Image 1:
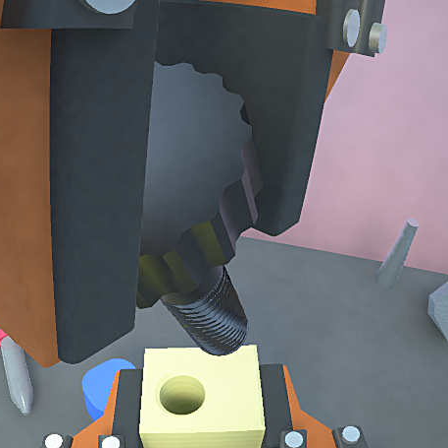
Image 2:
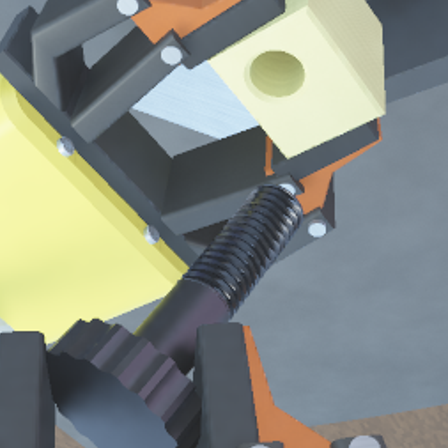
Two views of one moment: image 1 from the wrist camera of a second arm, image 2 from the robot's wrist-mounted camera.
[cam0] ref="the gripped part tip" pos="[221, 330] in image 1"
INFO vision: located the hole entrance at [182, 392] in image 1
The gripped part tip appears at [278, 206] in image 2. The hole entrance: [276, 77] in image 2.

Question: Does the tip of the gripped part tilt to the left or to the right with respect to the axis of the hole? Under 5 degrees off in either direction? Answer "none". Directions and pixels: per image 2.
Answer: Right
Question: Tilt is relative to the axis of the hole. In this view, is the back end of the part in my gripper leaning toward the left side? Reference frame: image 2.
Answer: Yes
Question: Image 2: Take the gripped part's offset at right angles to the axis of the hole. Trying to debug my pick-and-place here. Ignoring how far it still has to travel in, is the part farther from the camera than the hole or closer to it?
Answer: Farther
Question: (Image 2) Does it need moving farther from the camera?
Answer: No.
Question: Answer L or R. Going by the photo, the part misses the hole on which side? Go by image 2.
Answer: R
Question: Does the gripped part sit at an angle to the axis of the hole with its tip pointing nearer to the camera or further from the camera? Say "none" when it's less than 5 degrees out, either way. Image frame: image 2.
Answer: none
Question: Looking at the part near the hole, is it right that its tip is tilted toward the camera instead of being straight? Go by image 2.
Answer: Yes
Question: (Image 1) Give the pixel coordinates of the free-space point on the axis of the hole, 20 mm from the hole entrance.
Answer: [177, 349]
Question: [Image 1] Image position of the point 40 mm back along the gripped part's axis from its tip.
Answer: [162, 232]
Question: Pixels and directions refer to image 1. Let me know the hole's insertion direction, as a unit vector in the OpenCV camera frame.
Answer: [0.09, 0.73, 0.68]
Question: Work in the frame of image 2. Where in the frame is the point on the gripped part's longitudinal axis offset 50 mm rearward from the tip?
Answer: [131, 387]
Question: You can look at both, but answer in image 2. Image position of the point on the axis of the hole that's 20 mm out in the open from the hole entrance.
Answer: [267, 134]
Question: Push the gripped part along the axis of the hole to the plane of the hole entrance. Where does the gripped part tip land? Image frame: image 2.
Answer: [291, 112]
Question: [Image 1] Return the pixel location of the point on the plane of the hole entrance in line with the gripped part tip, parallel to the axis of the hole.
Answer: [219, 399]
